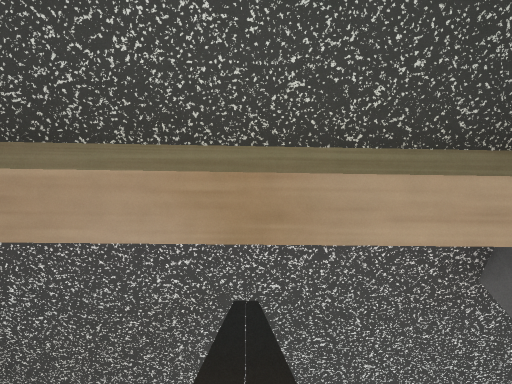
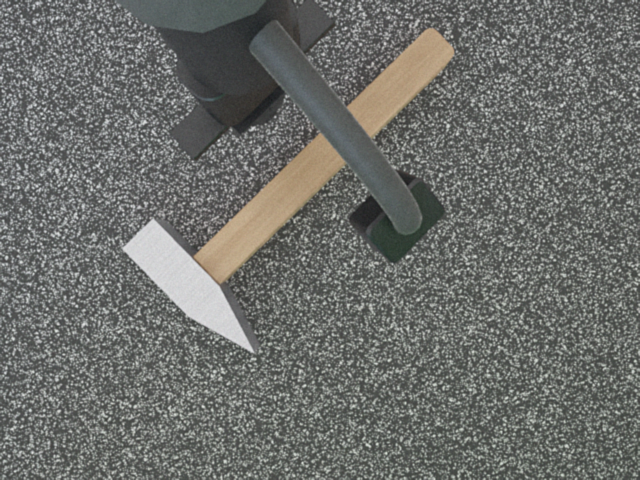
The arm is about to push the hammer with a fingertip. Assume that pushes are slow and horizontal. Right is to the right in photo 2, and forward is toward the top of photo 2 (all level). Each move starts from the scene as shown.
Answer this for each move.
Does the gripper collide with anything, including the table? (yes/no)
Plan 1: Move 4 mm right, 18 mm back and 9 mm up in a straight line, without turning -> no
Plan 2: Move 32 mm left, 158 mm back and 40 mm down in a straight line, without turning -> yes
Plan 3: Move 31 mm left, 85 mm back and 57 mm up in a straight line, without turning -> no
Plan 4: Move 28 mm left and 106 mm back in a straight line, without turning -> yes
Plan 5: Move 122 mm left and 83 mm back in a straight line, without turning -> no
